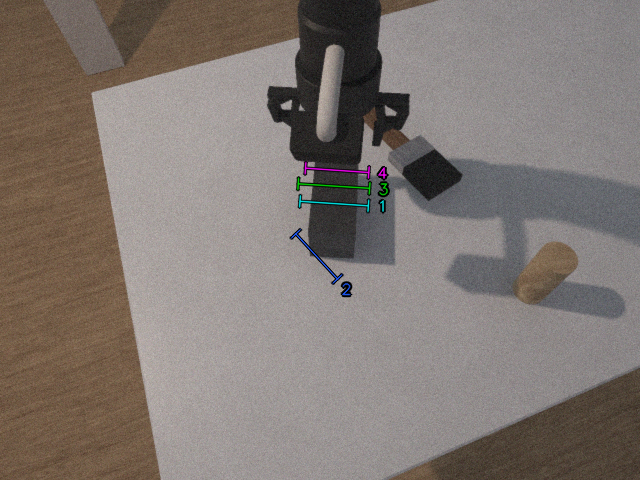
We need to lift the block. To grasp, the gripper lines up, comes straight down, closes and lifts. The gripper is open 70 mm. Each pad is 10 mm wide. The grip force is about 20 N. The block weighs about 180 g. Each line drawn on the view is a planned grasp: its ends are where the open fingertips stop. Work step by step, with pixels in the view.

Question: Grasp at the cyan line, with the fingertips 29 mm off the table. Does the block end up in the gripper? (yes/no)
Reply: Open fingertips: (300, 201) and (368, 205)
Way in: clear.
The fingers overlap it by 19 mm from their tips.
Width at the pads: 44 mm
Once gripped, the pads press on it head-on.
Weight: about 180 g
Center of mass: (334, 206), 2 mm horizontally from the middle of where it's gripped
The pads can hold that.
Answer: yes
